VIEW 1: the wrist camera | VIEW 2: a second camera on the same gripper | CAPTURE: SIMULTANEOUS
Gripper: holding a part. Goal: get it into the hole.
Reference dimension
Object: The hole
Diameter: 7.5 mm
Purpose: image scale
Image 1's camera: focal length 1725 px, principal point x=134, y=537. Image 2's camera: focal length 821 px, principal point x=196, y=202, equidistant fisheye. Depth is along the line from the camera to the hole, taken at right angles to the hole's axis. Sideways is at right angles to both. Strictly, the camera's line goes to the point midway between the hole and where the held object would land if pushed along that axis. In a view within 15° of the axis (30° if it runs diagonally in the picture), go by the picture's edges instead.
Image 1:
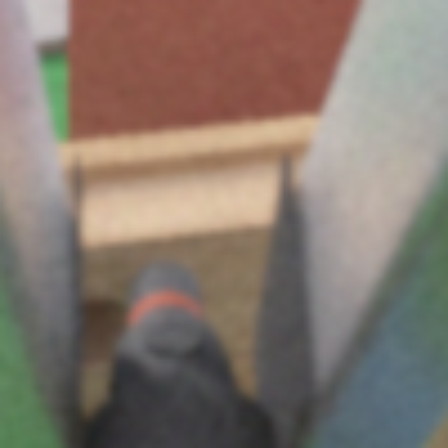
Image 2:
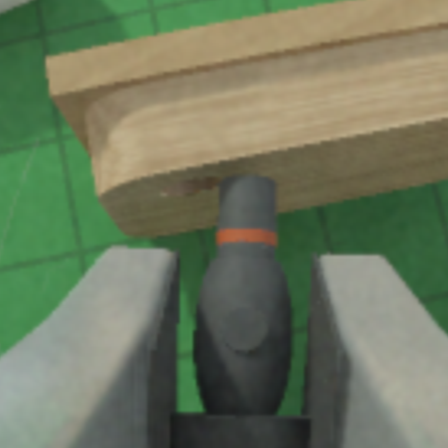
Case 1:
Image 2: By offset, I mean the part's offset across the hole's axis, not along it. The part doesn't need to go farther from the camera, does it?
Yes, it does.
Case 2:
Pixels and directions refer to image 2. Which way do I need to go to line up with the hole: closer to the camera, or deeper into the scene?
Deeper into the scene.
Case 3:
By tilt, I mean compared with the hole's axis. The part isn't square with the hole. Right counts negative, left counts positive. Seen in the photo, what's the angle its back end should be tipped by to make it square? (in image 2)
-13.2°
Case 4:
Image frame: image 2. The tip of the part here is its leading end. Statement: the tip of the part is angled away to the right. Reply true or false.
true
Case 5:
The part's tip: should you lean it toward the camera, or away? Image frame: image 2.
toward
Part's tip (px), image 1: x=164, y=290
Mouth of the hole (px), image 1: x=92, y=332
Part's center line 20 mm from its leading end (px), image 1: x=174, y=415
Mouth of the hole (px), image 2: x=192, y=186
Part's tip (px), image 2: x=248, y=181
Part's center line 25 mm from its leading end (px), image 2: x=240, y=404
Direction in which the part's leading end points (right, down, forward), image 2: [0.04, -0.97, 0.23]
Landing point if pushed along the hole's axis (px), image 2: x=245, y=166
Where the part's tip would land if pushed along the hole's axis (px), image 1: x=159, y=280
